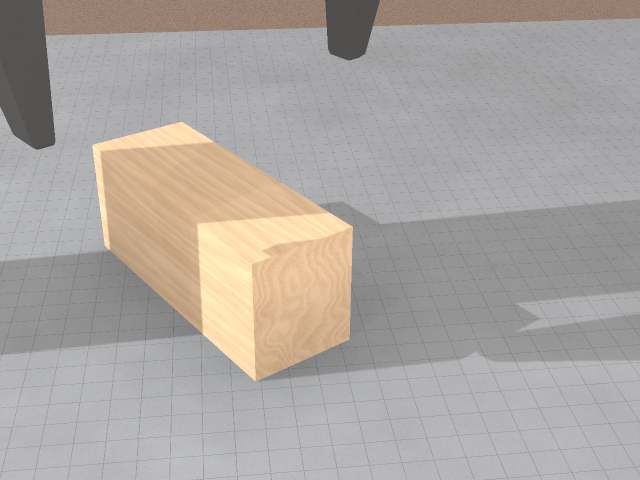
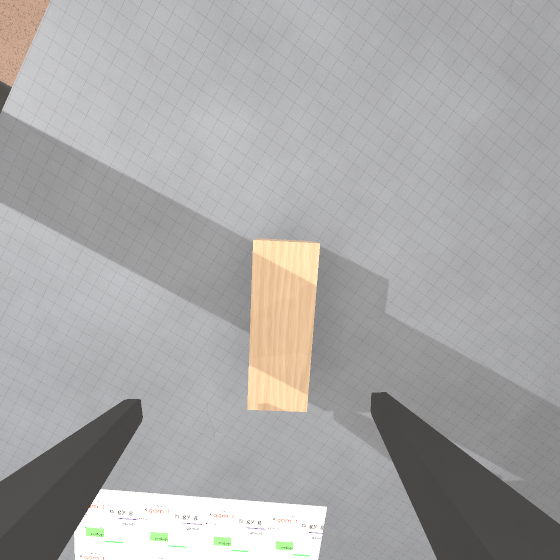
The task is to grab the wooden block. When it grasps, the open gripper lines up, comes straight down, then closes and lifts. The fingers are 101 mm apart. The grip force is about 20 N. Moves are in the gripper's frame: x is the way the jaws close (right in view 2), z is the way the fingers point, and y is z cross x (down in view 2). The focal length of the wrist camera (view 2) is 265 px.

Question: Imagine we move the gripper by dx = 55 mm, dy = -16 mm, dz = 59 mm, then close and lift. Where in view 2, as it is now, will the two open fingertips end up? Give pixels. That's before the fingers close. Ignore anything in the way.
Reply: (268, 324) and (422, 320)

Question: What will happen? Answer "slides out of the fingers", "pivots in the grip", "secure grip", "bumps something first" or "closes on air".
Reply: bumps something first
